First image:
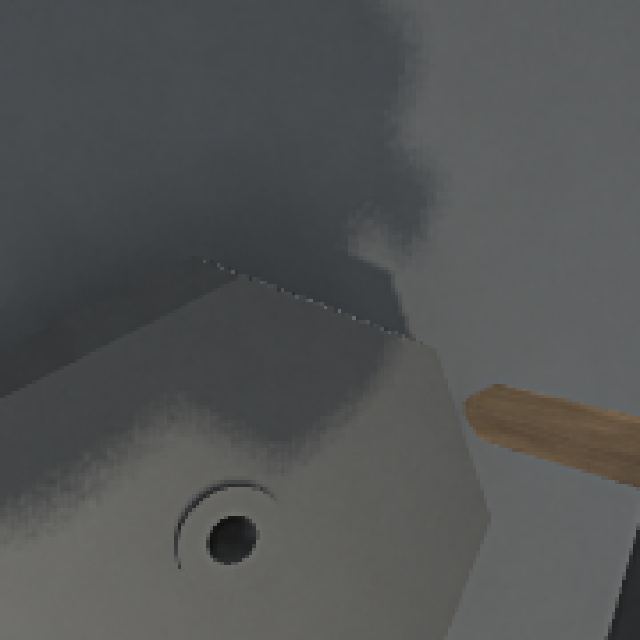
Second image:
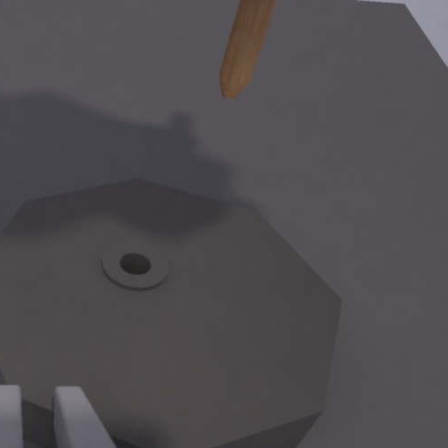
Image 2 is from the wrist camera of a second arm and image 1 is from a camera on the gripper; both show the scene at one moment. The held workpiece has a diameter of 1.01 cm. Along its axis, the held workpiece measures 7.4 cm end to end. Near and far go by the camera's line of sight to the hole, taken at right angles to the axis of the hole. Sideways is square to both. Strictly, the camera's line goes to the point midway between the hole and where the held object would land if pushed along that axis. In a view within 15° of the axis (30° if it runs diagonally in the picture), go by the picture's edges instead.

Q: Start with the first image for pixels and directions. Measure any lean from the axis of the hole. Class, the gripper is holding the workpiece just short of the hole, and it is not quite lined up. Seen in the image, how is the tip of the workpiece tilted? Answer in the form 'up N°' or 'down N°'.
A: down 5.7°
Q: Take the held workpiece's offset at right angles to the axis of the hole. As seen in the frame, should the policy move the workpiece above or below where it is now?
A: Below
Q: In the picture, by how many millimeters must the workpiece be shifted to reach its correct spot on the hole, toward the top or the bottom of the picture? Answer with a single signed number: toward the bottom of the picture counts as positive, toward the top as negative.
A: +44 mm
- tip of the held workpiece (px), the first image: (473, 407)
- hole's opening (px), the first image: (232, 539)
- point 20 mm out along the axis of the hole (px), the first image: (279, 578)
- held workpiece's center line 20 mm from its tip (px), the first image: (552, 428)
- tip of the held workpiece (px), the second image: (229, 96)
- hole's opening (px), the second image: (135, 263)
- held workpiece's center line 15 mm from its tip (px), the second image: (243, 48)
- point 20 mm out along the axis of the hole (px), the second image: (145, 217)
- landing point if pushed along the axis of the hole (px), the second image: (197, 202)
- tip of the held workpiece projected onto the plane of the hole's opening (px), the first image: (347, 351)
